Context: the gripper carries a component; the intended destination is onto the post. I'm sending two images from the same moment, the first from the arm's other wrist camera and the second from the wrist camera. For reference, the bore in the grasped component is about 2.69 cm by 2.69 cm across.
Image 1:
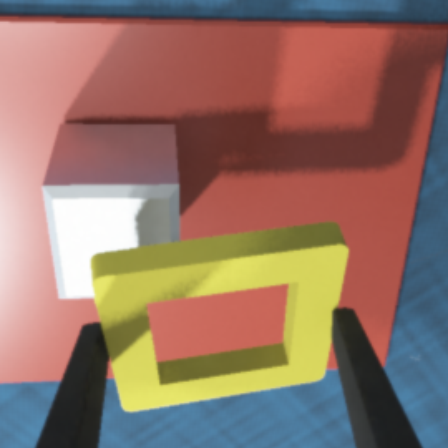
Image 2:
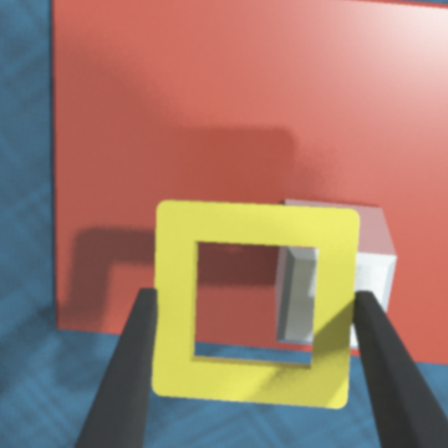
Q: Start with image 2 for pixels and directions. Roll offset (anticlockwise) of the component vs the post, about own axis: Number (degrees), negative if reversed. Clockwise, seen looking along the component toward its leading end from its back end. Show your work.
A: Across its leading end, its midline runs from (159, 295) to (352, 307)
Matched to the post, that would run from (160, 289) to (351, 313)
So it's rolled about 4° anticlockwise
Answer: +4
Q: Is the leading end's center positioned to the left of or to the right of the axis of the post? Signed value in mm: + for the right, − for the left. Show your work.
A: Leading end at (254, 301), post at (335, 303)
Gap along the axis ≈ 15.0 mm
Pushed straight on, it lands at (255, 273)
Its miss has a component of 77.2 px to the left
Scale that way ≈ 4.17 px/mm
Offset = 77.2 / 4.17 = 18.5 mm
Answer: -18.5
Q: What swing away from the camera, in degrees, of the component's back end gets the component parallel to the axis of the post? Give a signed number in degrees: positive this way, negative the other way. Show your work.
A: Leading end at (254, 301)
10 mm back along its center line: (250, 308)
If it were straight, that would be at (254, 322)
The difference has a component of 12.8 px nearer to the camera
At about 4.16 px/mm, that's 12.8 / 4.16 = 3.1 mm
Its back end leans asin(3.1 / 10) = 18° that way, so its leading end points further from the camera
Answer: +18
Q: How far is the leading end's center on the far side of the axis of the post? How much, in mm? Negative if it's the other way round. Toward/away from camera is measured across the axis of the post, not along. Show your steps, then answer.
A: Image 2: leading end at (254, 301), post at (335, 303)
Image 1: leading end at (219, 312), post at (116, 249)
Let g be the gap along the axis, d the offset away from image 2's camera, and s the offset to the right in image 2
s ≈ -18.5 mm
In image 2 it looks -3.1 mm out along the axis: 0.45 g + 0.89 d + 0.08 s = -3.1
In image 1 it looks 10.2 mm out along the axis: 0.5 g - 0.82 d + 0.27 s = 10.2
Solving: g = 15.0 mm, d = -9.4 mm
Answer: -9.4
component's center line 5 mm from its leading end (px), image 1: (223, 333)
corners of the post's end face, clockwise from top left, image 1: (53, 199), (169, 198), (172, 292), (66, 295)
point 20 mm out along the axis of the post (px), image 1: (111, 304)
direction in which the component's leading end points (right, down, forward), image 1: [-0.20, -0.80, 0.56]
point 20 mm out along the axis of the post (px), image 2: (340, 343)
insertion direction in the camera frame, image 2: [0.05, -0.48, 0.88]
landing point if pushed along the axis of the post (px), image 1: (214, 272)
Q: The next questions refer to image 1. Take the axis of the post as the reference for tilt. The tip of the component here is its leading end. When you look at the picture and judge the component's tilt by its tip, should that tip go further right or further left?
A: The tip should go further right.
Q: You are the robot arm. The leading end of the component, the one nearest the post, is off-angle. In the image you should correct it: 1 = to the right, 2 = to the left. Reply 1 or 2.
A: 1
